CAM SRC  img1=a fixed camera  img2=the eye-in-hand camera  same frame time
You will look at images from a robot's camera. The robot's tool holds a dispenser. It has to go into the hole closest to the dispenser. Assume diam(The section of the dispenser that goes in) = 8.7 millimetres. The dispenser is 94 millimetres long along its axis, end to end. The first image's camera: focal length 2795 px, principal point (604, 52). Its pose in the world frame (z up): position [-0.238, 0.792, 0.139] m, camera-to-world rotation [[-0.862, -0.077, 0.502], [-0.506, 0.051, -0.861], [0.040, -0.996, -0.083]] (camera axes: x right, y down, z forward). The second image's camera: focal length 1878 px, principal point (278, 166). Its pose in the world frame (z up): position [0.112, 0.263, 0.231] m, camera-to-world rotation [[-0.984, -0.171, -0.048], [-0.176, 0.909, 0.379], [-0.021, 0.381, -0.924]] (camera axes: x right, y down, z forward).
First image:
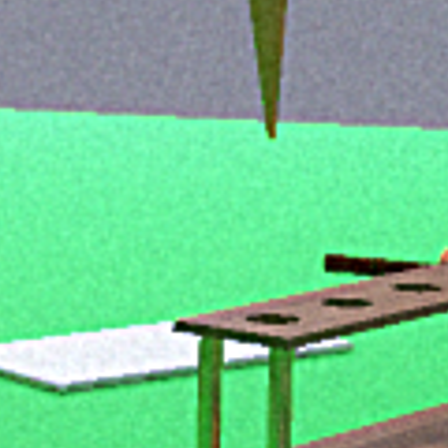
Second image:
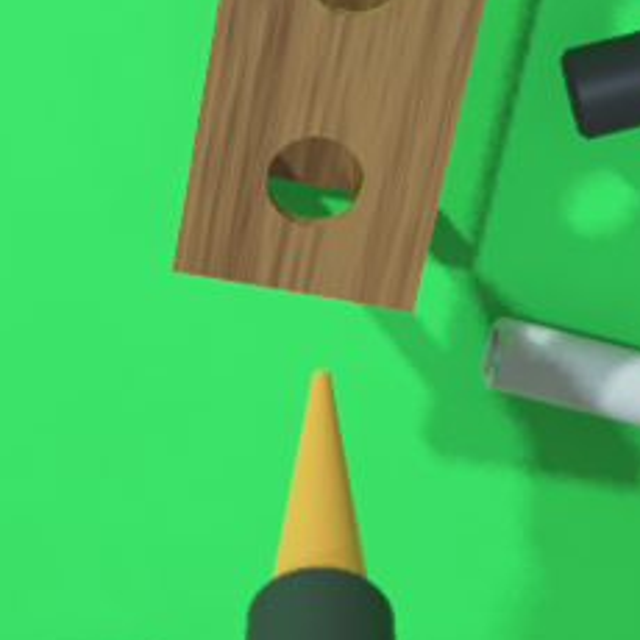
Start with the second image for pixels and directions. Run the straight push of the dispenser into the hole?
No. Swing the dispenser's tail end 6.4° toward the camera, pivoting on its tip. Move the dispenser 5 mm toward the camera. Then slide it straight in.
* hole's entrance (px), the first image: (273, 319)
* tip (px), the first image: (271, 139)
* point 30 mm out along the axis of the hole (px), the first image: (277, 171)
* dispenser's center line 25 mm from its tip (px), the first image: (268, 15)
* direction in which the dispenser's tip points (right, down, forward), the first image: [0.00, 0.98, 0.19]
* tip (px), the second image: (322, 377)
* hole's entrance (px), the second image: (315, 182)
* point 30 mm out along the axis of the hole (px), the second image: (314, 301)
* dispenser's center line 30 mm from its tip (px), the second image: (320, 589)
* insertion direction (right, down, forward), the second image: [0.02, -0.38, 0.92]
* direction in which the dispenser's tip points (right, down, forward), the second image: [0.02, -0.48, 0.88]
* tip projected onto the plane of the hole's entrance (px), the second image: (322, 221)
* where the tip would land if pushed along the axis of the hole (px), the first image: (265, 323)
